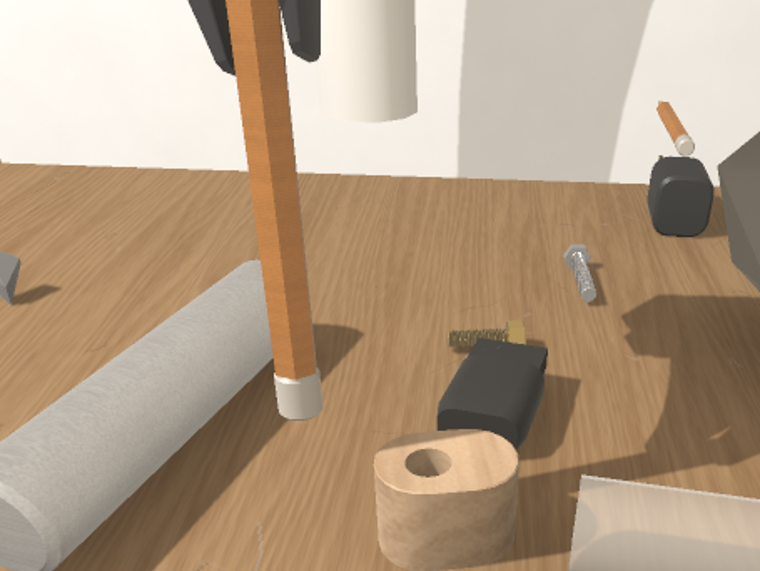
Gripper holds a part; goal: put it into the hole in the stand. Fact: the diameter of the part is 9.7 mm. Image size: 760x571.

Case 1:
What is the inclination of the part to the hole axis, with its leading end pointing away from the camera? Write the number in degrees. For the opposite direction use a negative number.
-4
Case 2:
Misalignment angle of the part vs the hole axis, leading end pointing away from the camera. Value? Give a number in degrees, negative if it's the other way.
-4
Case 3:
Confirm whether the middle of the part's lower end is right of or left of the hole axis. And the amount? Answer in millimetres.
Left, 27.3 mm
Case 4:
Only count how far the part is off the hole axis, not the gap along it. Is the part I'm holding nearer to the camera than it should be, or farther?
It's farther than it should be.
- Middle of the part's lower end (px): (301, 412)
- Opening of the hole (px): (428, 462)
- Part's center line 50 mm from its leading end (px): (274, 183)
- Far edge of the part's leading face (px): (301, 403)
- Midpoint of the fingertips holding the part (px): (271, 65)
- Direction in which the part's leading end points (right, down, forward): [-0.02, 0.84, 0.54]
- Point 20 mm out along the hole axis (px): (427, 387)
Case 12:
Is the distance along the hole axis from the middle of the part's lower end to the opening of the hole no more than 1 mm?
No
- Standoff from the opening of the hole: 10.2 mm
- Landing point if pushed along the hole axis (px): (306, 449)
